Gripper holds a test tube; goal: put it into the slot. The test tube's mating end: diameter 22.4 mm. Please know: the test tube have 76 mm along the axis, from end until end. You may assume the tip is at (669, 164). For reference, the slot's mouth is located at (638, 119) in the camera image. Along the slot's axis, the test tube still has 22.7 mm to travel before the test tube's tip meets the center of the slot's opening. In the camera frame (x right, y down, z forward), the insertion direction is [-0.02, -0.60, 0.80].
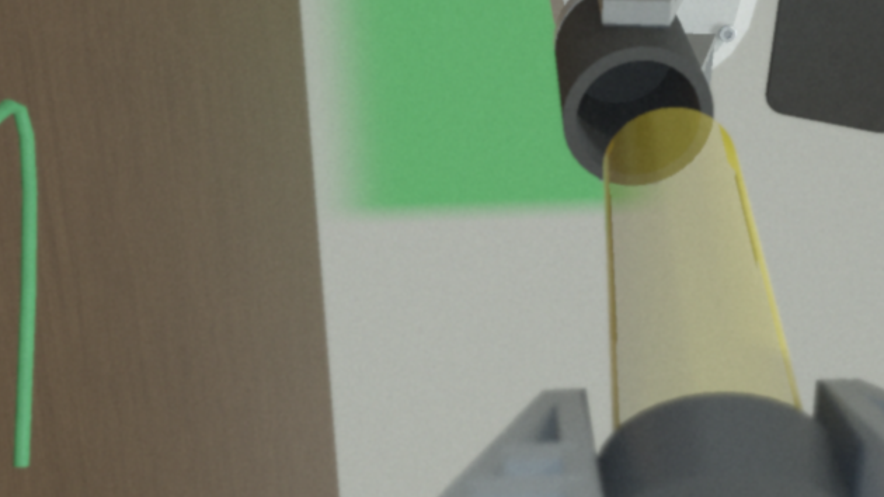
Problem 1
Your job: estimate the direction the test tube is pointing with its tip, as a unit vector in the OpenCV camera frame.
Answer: [0.04, -0.64, 0.77]
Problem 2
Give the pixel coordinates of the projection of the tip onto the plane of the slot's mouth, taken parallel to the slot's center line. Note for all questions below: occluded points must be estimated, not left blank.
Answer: (651, 106)
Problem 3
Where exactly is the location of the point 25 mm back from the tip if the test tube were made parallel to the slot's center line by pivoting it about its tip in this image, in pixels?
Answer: (694, 247)
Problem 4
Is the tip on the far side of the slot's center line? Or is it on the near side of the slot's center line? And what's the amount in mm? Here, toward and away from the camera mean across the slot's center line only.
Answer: 1.9 mm to the near side
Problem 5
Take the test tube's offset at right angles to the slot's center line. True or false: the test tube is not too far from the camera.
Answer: True
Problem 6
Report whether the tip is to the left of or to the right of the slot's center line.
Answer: Right
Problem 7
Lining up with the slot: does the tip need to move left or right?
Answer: Left
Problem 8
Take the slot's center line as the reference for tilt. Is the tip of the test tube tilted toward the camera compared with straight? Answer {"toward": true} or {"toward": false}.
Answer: {"toward": true}
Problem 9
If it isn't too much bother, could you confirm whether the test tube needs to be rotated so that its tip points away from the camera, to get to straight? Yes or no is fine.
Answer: Yes
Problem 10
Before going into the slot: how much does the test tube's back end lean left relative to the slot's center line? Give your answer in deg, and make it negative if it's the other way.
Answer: 5
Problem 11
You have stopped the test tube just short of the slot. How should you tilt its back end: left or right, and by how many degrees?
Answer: Right, 5°
